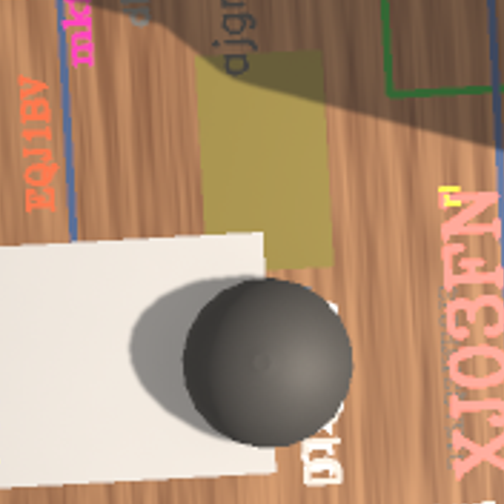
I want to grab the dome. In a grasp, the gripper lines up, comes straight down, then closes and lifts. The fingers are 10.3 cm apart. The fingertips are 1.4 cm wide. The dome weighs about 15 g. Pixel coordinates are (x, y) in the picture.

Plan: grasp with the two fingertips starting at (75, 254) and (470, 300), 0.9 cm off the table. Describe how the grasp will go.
It slips out as the fingers close.
